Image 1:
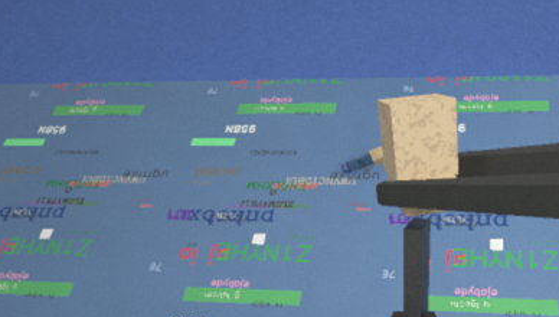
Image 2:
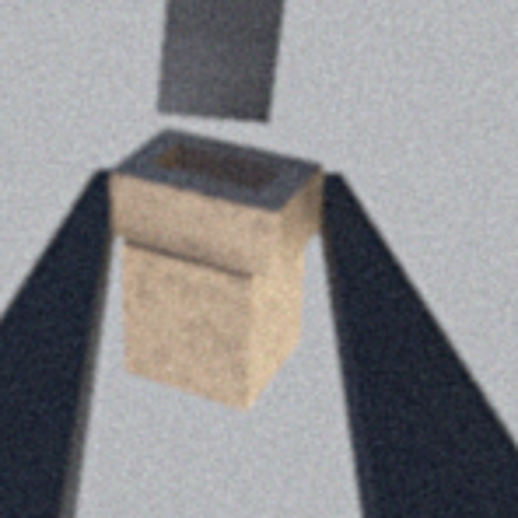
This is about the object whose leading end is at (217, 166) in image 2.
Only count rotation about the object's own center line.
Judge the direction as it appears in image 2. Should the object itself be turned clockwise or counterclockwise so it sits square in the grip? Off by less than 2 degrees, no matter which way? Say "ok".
counterclockwise

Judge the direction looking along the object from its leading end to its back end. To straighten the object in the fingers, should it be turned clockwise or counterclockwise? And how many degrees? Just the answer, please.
27 degrees counterclockwise

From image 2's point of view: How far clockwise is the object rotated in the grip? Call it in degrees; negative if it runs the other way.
27
